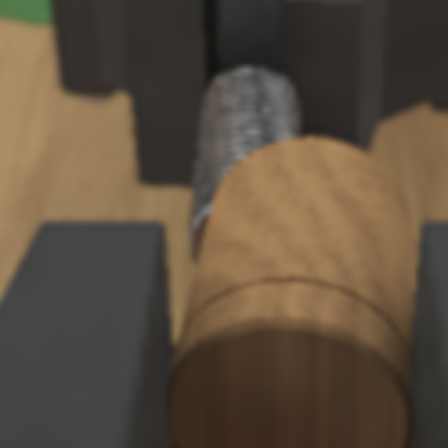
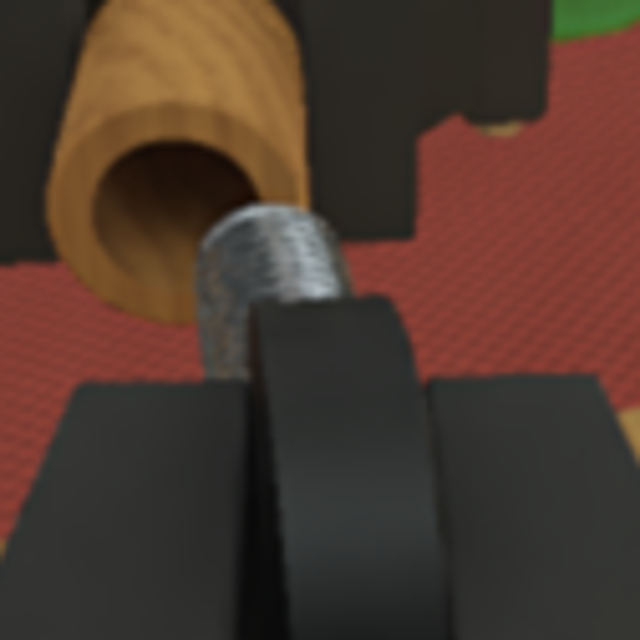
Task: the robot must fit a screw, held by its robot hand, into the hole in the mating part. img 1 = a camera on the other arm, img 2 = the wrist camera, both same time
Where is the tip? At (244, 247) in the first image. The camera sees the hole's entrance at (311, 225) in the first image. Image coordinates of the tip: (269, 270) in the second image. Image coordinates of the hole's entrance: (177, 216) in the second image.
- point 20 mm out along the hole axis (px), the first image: (325, 113)
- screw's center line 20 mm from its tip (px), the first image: (249, 135)
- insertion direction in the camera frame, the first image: [-0.08, 0.56, -0.82]
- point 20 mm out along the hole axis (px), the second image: (160, 384)
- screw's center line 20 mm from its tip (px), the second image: (302, 445)
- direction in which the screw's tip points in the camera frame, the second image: [-0.14, -0.56, 0.82]
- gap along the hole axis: 1 mm
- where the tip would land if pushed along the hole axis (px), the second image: (269, 260)
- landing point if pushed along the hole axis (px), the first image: (243, 256)
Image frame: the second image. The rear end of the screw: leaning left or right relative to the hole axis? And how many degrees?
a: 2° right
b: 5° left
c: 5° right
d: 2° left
c
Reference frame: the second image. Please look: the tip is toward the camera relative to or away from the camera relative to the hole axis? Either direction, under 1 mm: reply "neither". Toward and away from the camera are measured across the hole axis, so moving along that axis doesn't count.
away
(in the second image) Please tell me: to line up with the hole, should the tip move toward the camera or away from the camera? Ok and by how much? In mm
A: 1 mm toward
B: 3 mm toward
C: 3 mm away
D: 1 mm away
B
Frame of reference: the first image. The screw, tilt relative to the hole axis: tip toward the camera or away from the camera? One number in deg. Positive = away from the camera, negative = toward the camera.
-1
